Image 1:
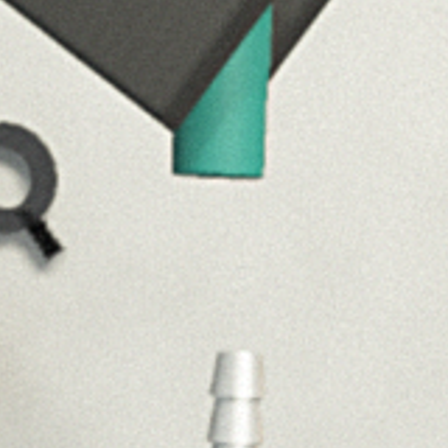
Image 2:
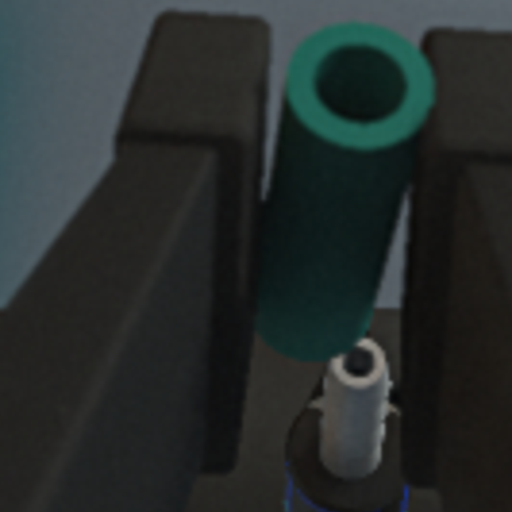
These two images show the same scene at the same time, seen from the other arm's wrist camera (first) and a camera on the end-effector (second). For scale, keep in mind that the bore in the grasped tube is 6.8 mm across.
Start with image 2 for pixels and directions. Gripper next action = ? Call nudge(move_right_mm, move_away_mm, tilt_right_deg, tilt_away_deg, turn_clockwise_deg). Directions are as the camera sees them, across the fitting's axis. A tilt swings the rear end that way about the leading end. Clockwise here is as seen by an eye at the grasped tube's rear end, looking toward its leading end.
nudge(4.6, 4.4, -5, 0, 0)
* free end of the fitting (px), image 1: (239, 352)
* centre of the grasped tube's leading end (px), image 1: (217, 177)
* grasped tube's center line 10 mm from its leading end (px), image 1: (220, 85)
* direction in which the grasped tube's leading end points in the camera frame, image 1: [-0.04, 0.99, 0.15]
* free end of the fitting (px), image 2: (358, 362)
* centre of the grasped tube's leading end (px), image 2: (310, 305)
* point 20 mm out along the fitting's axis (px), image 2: (368, 257)
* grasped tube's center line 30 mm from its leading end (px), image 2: (352, 116)
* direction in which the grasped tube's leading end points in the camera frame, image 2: [-0.12, 0.62, 0.77]
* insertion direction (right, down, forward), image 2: [-0.04, 0.63, 0.78]
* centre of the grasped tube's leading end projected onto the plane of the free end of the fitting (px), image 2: (305, 403)
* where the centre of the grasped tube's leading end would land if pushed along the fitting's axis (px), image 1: (207, 350)
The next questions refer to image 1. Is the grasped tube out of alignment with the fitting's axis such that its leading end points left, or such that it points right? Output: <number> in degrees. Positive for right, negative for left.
1
